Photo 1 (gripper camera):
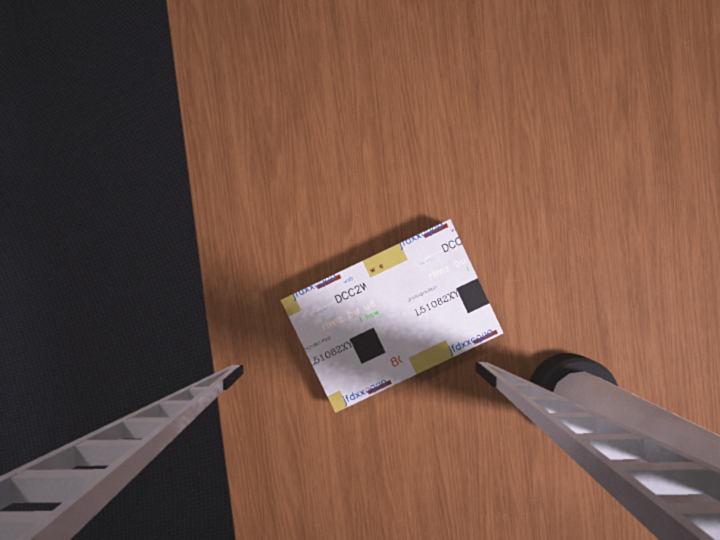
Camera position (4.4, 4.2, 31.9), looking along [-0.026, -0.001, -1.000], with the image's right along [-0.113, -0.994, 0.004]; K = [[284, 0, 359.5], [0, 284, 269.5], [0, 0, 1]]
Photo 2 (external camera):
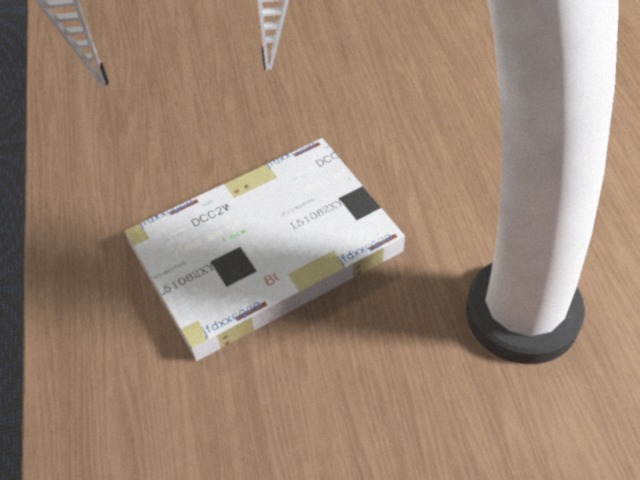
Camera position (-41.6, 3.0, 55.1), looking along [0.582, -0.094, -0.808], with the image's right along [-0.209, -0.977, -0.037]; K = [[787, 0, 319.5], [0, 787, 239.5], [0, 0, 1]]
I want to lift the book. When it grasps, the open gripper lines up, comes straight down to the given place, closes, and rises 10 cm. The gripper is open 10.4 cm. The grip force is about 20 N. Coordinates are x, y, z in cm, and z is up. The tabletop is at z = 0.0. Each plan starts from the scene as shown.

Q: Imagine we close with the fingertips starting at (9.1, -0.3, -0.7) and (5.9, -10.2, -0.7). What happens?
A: A finger hits the table on the way in.

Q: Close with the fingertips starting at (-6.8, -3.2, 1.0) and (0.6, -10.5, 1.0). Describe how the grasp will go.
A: A finger hits the book on the way in.
